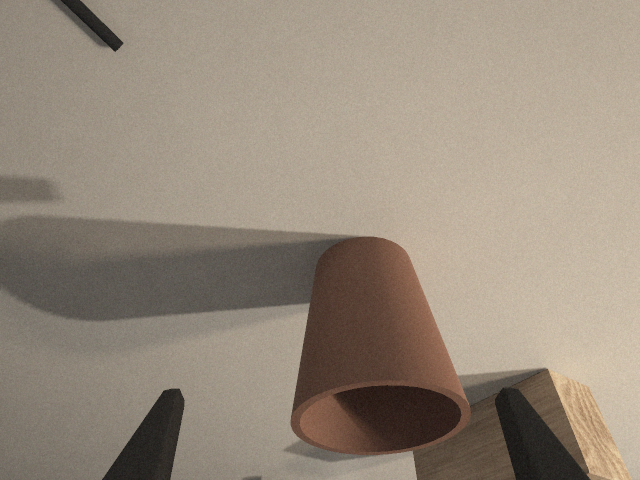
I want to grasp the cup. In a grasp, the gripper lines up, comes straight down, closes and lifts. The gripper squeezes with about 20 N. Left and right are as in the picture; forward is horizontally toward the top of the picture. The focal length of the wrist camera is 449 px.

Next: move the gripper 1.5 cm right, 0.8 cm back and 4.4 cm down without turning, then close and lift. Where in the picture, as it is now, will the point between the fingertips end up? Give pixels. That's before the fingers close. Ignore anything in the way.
(376, 290)

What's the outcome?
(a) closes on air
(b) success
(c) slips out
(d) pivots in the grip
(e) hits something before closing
c

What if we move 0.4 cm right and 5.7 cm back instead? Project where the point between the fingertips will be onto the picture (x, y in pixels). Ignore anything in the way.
(346, 462)

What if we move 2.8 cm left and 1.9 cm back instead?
(251, 422)
